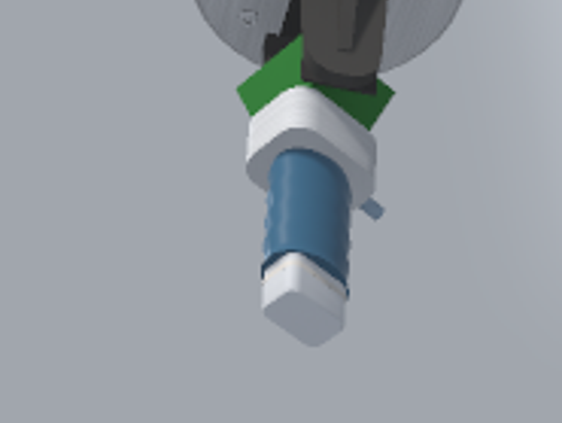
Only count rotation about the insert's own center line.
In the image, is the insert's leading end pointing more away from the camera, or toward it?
toward

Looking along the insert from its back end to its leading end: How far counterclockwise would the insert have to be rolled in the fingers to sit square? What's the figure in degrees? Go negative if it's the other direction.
-29.8

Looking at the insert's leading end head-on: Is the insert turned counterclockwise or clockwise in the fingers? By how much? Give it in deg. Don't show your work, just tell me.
clockwise, 29.8°

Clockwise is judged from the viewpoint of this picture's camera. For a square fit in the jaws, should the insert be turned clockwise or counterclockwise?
counterclockwise
